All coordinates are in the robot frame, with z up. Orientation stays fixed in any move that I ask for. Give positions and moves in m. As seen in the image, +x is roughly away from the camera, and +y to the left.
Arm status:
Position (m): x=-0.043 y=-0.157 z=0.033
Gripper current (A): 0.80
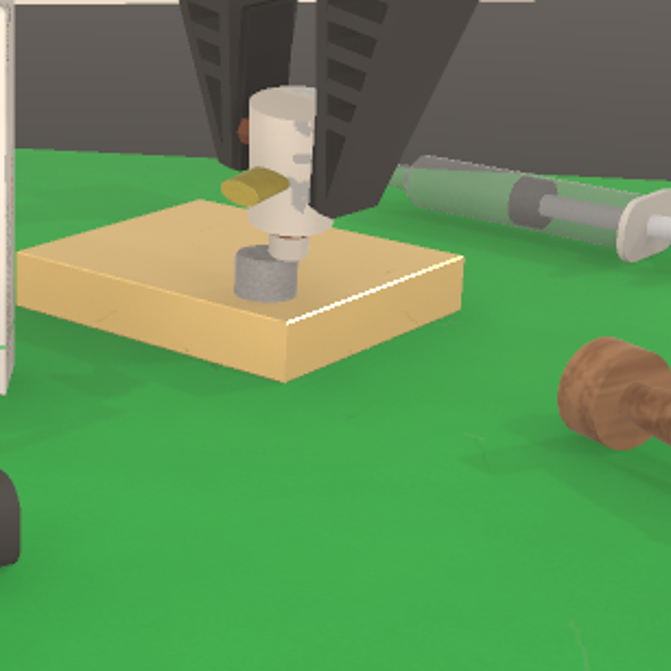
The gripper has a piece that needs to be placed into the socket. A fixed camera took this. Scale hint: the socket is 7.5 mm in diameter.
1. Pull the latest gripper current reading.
0.80 A
